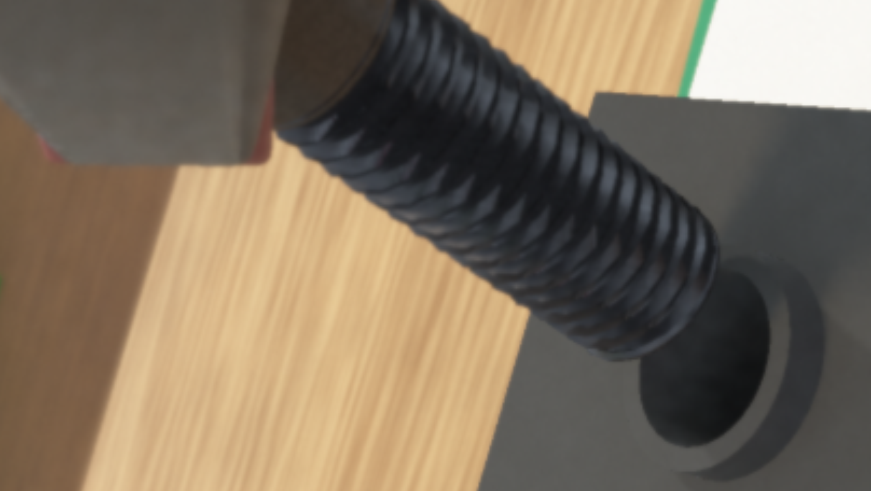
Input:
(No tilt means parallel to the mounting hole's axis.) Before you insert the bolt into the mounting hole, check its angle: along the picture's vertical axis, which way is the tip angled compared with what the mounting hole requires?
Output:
Down

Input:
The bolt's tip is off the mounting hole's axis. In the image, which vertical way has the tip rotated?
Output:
Down

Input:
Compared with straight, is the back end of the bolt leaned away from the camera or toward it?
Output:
Toward the camera

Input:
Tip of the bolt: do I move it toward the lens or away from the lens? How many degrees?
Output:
Toward the lens, 6°

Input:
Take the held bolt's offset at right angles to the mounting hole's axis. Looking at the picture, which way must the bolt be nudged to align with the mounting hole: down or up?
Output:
Down

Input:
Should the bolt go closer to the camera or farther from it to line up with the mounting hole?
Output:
Closer

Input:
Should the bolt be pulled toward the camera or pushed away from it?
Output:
pulled
